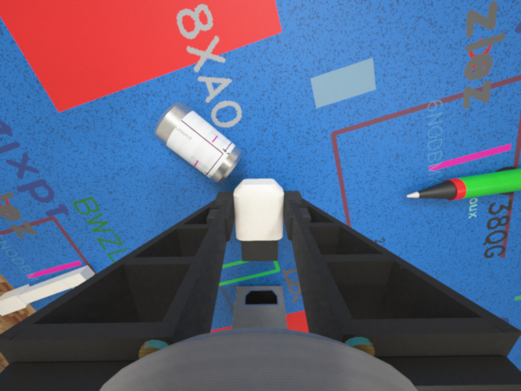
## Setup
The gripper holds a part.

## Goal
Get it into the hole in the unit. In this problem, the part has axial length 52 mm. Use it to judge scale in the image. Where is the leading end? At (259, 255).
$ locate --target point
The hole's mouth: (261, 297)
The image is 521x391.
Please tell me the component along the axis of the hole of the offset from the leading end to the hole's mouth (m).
0.0423 m
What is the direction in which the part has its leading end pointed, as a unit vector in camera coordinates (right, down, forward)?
[0.01, 0.92, 0.39]
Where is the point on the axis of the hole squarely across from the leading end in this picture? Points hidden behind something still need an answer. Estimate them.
(260, 251)
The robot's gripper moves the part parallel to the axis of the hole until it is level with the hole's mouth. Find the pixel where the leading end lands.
(260, 301)
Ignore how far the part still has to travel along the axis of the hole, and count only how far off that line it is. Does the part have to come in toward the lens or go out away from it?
out
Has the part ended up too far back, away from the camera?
No
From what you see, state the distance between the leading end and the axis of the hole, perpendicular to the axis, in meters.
0.0044 m
